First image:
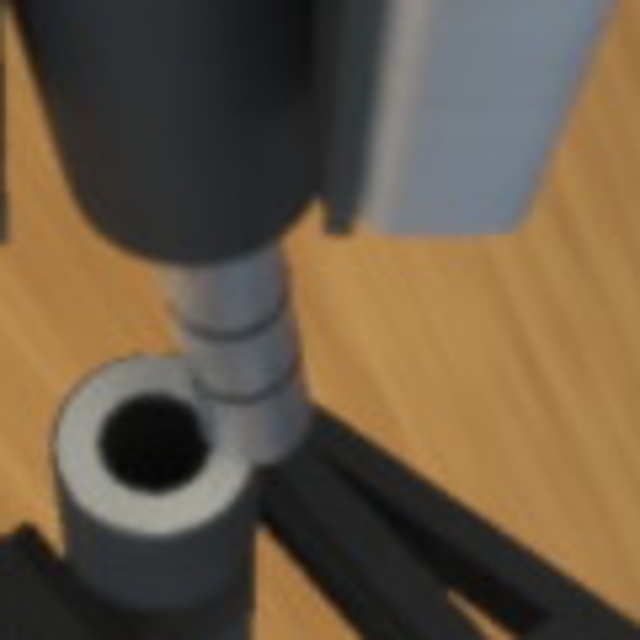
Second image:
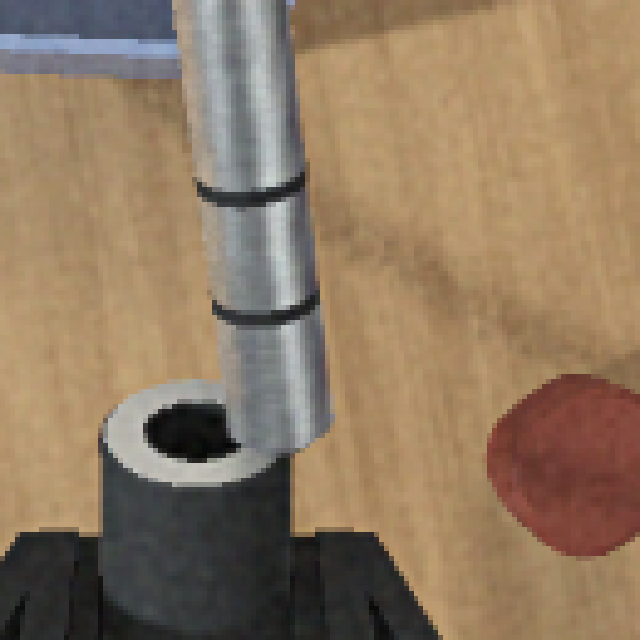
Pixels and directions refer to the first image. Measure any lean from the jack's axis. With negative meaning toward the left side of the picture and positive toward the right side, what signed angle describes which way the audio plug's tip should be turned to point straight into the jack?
-6.0°

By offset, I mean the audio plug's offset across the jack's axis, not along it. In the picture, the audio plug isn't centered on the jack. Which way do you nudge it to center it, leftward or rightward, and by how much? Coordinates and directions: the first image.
Leftward, 5.8 mm

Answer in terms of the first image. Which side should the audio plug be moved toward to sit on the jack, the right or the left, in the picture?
left

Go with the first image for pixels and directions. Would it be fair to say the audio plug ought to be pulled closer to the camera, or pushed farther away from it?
pulled

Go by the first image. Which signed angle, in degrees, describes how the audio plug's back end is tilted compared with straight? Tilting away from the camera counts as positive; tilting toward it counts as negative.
-3.2°

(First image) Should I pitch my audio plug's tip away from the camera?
No.

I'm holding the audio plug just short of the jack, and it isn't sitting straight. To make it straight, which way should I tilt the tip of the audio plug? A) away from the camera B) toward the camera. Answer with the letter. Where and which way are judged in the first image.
B
